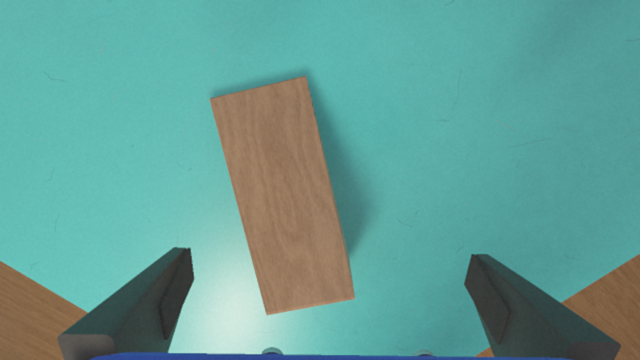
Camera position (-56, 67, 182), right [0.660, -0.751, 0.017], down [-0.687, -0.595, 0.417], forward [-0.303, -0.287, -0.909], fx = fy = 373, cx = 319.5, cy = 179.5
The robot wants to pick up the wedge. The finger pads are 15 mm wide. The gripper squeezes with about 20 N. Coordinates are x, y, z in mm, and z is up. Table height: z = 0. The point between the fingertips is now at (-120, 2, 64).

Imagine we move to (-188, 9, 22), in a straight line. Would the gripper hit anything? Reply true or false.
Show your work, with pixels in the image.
Path of the gripper's tip: (331, 266) to (235, 287)
Height above the table: 64 mm to 22 mm
After 64 mm, a finger hits the wedge at (354, 299).
Answer: true

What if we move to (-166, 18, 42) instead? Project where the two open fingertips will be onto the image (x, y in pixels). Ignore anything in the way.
(122, 276) and (352, 281)

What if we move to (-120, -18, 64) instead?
(235, 289) and (498, 294)
